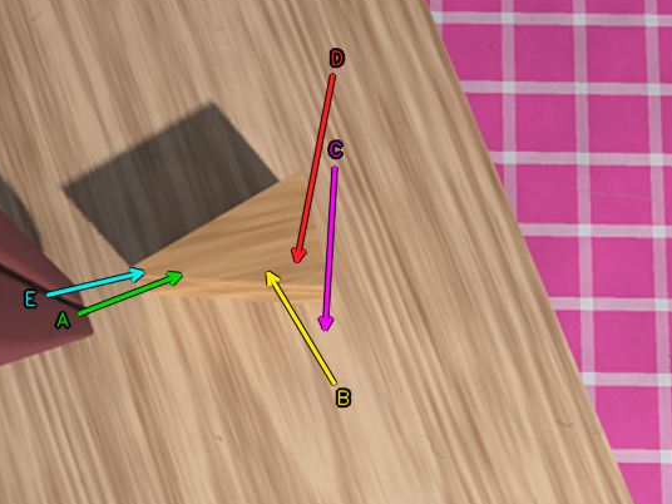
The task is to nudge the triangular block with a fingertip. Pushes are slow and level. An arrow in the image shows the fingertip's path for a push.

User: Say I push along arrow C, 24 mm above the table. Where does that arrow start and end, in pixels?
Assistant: From (334, 167) to (325, 328)

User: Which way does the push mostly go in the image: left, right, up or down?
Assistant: down

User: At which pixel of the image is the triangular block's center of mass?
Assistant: (256, 257)

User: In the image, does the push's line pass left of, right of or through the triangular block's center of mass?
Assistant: Right of it

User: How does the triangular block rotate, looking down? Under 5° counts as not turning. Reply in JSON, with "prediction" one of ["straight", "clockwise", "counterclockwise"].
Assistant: {"prediction": "clockwise"}
